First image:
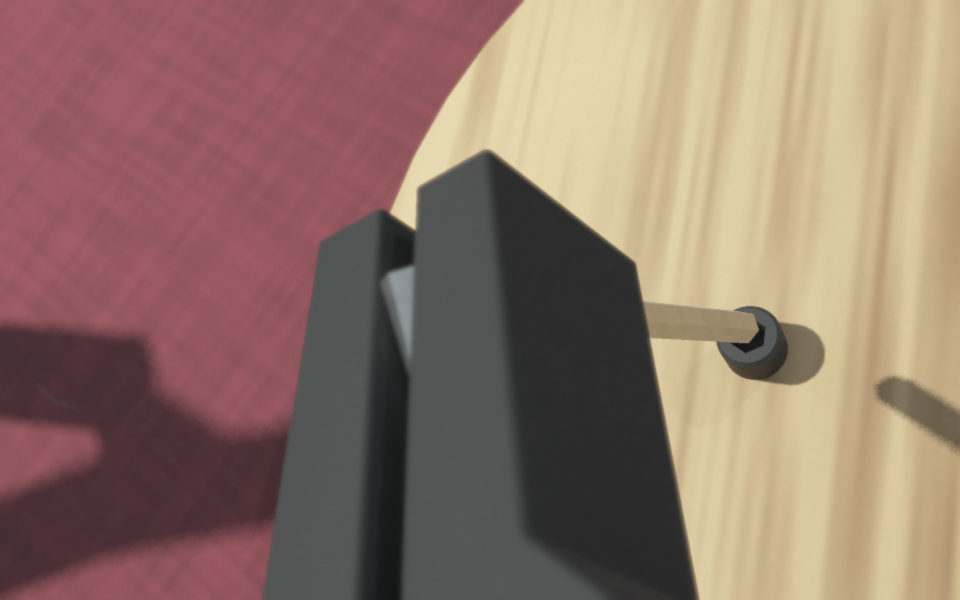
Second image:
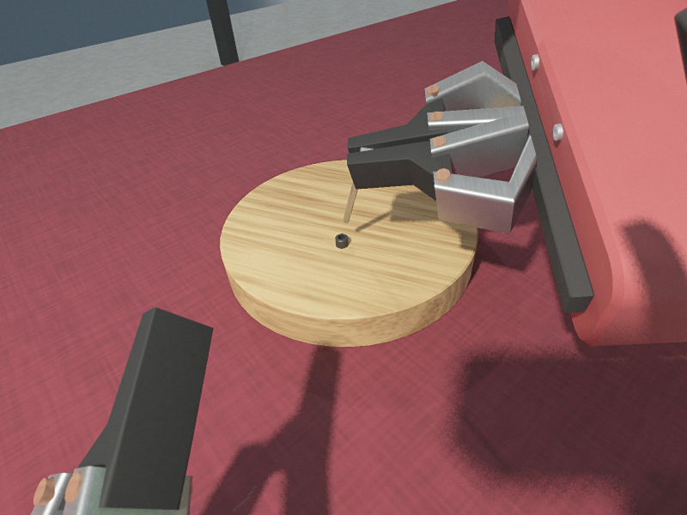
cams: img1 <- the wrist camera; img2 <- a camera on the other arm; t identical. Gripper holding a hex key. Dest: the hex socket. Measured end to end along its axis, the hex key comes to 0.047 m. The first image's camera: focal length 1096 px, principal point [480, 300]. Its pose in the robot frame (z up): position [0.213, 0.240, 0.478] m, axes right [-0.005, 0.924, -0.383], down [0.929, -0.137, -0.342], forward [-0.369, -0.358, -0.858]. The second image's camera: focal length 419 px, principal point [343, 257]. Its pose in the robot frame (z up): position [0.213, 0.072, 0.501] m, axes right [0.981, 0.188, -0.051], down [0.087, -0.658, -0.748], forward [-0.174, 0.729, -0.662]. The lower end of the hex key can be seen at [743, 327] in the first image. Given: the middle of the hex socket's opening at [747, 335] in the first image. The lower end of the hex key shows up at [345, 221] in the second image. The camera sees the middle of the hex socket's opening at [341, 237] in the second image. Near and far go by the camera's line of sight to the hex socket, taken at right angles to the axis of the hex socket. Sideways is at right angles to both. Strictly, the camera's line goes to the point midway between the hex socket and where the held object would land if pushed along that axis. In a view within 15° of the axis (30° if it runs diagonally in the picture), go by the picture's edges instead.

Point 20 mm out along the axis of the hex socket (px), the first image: [705, 258]
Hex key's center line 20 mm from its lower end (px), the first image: [635, 318]
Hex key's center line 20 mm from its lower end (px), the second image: [353, 194]
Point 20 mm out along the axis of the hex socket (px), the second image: [339, 202]
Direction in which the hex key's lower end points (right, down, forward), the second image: [-0.15, 0.51, 0.85]
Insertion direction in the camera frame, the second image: [0.05, 0.75, 0.66]
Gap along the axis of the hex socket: 9 mm
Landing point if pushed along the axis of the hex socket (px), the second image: [346, 236]
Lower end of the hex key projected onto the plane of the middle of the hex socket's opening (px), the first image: [760, 357]
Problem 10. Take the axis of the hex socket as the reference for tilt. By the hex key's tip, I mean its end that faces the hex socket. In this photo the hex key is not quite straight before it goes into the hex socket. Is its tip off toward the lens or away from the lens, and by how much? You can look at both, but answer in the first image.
Away from the lens, 8°
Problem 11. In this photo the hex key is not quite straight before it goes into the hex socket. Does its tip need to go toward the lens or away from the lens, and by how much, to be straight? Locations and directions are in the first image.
Toward the lens, 8°
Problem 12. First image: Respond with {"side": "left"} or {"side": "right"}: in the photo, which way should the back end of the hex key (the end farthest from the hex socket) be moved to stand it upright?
{"side": "right"}
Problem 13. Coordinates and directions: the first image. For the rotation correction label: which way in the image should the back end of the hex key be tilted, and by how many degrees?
Right, 19°
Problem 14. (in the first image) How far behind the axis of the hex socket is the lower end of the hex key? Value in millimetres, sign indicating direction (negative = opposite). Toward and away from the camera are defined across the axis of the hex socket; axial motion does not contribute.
-3
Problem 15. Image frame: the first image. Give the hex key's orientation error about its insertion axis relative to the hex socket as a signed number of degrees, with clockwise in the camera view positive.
-22°
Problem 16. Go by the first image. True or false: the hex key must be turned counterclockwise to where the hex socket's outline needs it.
False
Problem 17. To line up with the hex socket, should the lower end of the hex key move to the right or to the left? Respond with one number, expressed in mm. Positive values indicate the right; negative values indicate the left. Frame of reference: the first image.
0
